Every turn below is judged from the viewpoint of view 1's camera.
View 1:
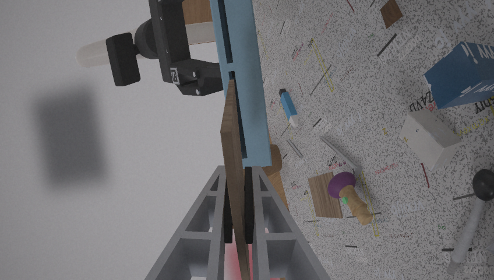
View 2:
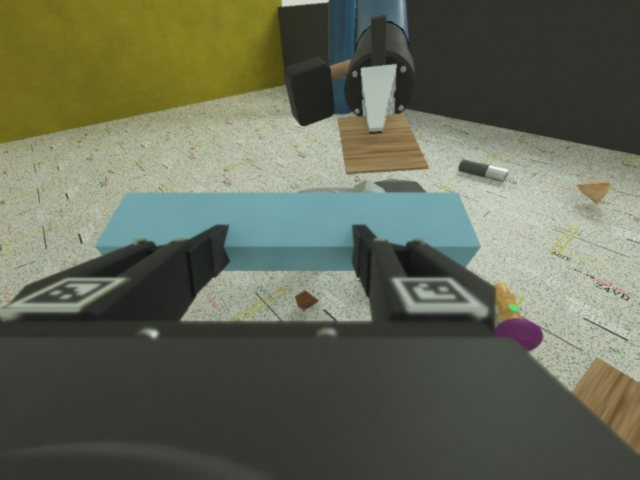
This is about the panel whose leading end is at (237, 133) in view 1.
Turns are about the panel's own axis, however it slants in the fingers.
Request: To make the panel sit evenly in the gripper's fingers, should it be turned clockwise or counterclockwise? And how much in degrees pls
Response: 6° clockwise
